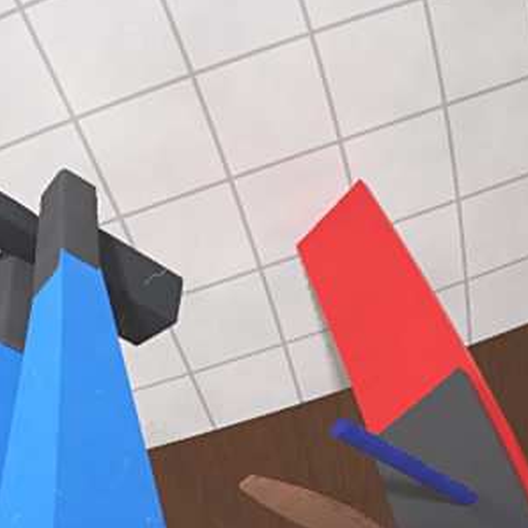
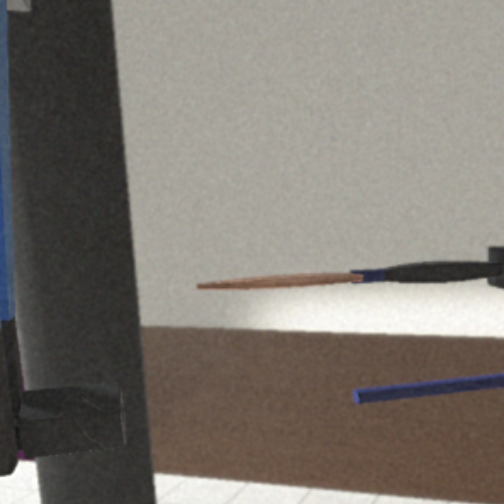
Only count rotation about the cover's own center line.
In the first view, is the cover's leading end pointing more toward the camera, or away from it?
Away
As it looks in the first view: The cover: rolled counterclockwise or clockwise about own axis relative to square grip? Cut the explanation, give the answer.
Clockwise
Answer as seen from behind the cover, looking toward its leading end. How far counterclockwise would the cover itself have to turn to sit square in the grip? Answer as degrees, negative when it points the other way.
21
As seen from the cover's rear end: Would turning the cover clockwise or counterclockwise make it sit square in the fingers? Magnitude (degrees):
Counterclockwise, 21 degrees
